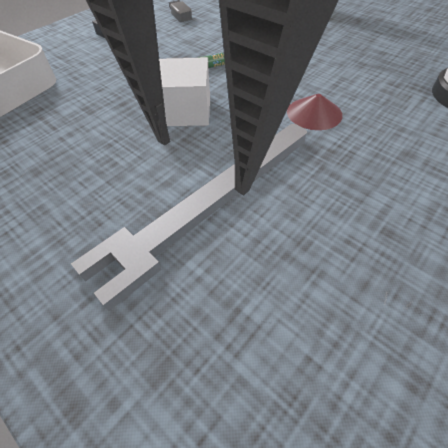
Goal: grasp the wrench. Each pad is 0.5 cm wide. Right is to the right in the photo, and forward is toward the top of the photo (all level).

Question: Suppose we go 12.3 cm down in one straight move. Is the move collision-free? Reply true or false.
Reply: false
